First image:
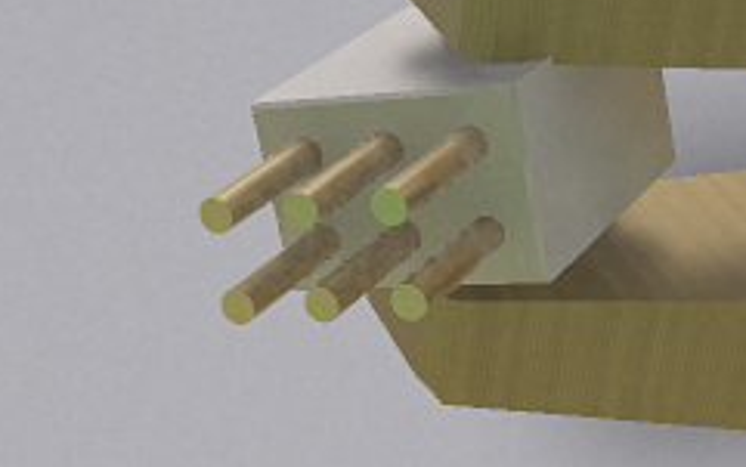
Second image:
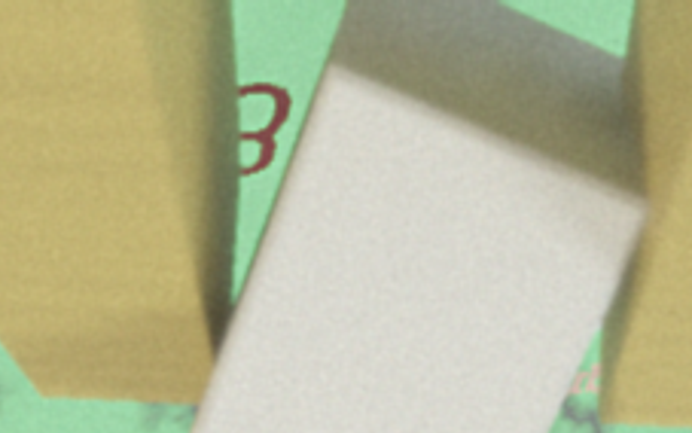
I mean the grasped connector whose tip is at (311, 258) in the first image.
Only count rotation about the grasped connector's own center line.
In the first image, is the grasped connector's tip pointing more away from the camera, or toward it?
toward

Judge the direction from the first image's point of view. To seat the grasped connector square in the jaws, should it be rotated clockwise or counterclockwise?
clockwise

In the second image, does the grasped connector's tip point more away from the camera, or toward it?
away

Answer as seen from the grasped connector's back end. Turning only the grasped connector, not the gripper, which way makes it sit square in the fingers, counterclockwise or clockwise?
counterclockwise

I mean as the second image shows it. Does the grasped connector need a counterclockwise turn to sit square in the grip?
yes
